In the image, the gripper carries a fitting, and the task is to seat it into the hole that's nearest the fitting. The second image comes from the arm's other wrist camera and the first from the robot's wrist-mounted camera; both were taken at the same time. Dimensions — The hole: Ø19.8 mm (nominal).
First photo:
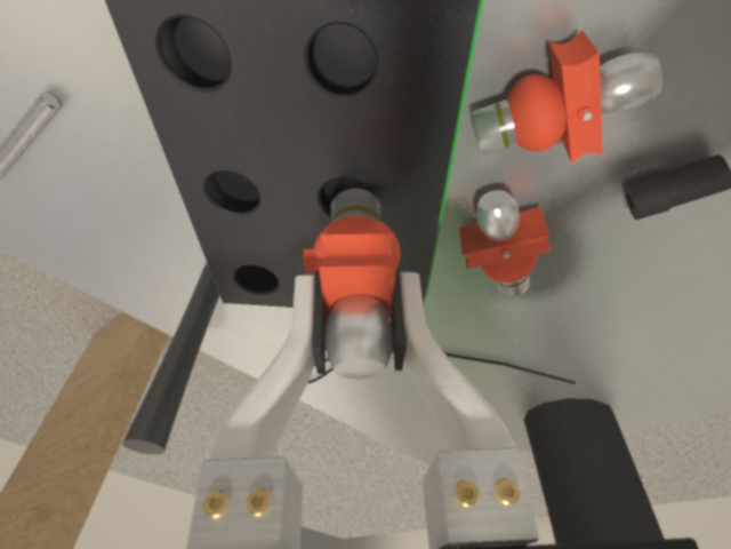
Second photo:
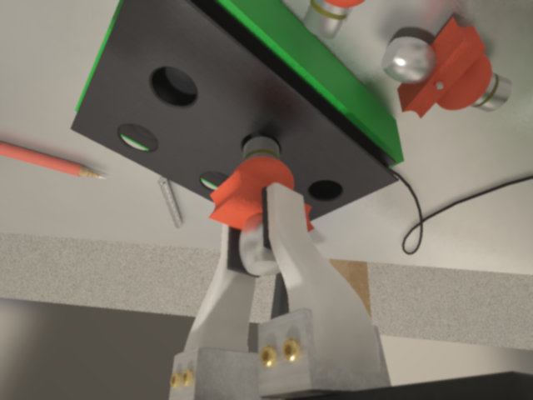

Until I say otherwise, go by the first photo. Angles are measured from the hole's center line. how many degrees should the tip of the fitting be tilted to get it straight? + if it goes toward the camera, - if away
-4.6°

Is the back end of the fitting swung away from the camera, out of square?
Yes

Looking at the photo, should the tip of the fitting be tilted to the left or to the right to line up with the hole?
To the right.

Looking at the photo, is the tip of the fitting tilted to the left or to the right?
To the left.

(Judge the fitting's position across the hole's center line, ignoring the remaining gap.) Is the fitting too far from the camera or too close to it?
Too close to the camera, by 3.0 mm.

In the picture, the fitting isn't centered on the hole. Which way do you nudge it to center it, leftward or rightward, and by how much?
Leftward, 3.9 mm
